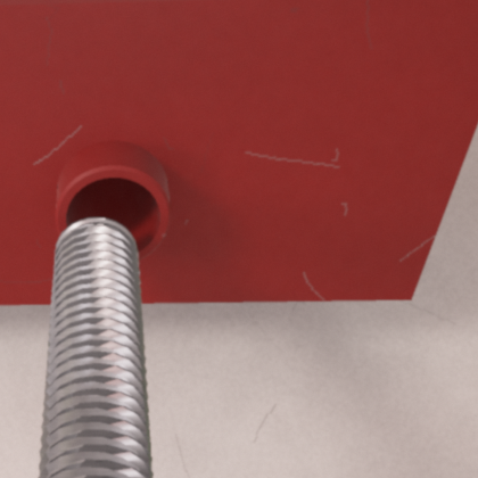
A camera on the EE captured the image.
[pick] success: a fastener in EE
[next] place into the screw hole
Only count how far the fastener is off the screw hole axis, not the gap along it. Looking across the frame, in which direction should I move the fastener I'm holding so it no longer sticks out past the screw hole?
To the right.
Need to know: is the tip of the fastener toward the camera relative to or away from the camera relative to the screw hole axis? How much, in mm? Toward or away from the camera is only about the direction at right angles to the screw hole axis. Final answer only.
4 mm away
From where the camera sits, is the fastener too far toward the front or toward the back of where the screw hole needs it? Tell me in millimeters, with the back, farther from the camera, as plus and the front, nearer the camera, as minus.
+4 mm
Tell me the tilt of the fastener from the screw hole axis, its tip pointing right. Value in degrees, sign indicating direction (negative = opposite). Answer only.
0
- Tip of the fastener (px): [96, 251]
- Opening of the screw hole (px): [113, 220]
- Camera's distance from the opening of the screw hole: 10.3 cm
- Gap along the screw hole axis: 2 mm
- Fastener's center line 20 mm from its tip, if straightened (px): [96, 346]
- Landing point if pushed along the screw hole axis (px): [96, 244]
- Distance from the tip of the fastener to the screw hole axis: 5 mm
